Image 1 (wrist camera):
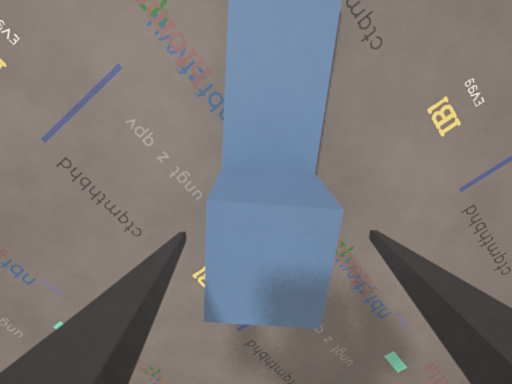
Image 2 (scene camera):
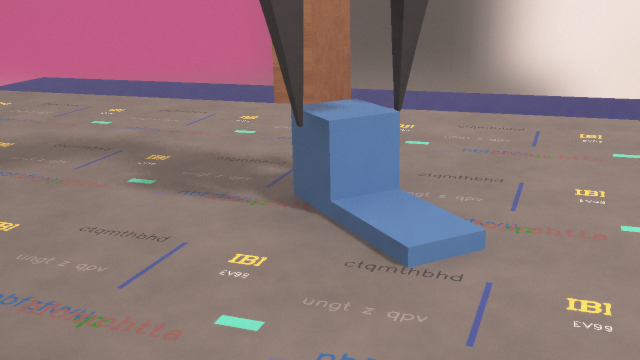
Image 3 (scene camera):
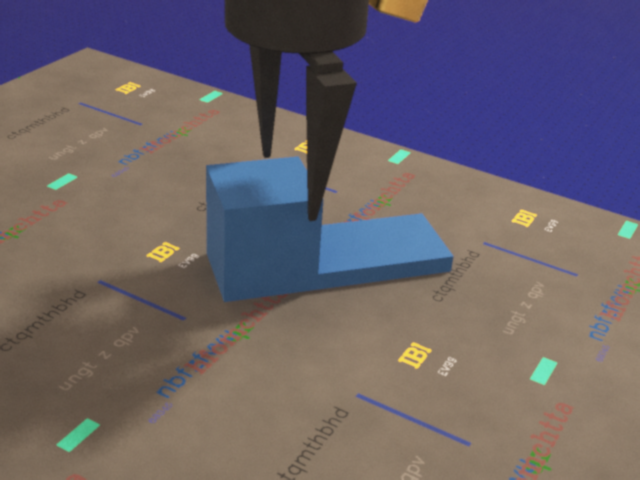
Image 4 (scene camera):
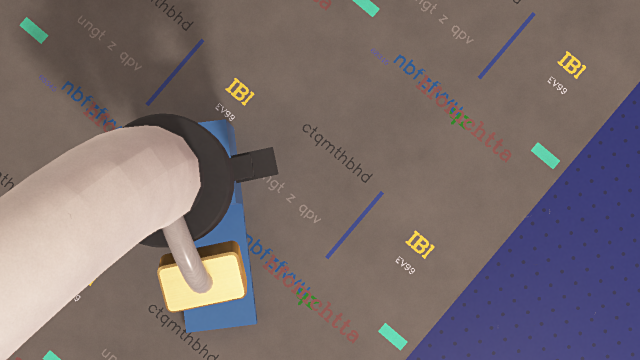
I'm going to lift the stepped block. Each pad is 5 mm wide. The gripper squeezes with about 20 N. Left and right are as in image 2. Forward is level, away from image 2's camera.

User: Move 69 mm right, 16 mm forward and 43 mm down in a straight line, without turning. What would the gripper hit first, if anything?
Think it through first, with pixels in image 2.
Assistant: Path of the gripper's tip: (350, 118) to (443, 168)
Height above the table: 65 mm to 22 mm
After 18 mm, a finger hits the stepped block at (325, 119).
Answer: The stepped block
